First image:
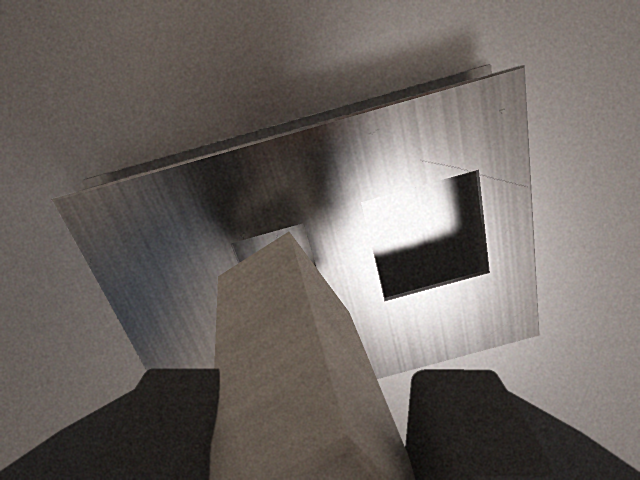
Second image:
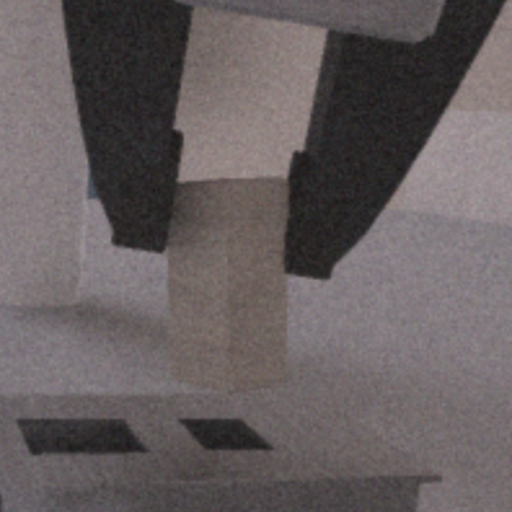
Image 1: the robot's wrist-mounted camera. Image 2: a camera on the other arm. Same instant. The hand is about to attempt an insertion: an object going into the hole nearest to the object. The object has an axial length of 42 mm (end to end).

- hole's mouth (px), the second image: (224, 433)
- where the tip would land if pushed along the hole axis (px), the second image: (221, 438)
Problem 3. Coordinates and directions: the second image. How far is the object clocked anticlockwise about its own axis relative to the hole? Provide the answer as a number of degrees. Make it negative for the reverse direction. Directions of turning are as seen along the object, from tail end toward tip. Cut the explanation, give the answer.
17
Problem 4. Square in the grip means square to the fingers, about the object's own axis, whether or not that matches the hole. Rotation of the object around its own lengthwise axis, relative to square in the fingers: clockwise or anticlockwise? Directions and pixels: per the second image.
anticlockwise
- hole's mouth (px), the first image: (282, 279)
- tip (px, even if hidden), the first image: (287, 293)
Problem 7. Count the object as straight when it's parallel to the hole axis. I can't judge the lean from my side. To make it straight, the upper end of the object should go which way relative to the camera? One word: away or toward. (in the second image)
toward
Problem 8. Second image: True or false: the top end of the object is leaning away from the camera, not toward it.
True
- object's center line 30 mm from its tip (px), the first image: (315, 427)
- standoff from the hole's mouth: 12.6 mm
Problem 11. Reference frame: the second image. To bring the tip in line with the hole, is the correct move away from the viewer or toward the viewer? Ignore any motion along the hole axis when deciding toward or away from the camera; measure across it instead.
away
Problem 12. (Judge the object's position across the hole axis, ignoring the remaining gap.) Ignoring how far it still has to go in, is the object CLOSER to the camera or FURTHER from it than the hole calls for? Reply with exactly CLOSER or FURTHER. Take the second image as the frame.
CLOSER
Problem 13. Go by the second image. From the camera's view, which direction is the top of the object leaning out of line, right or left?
Left
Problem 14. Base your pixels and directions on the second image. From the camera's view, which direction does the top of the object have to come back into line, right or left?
Right
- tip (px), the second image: (227, 383)
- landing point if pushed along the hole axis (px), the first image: (286, 263)
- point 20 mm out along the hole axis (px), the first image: (283, 334)
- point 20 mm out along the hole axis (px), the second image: (233, 346)
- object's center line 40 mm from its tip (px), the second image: (225, 192)
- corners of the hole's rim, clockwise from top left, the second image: (176, 419), (240, 418), (275, 449), (206, 450)
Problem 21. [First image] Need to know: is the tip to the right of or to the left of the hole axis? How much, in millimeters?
right, 0.9 mm
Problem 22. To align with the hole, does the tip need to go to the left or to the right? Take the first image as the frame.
left
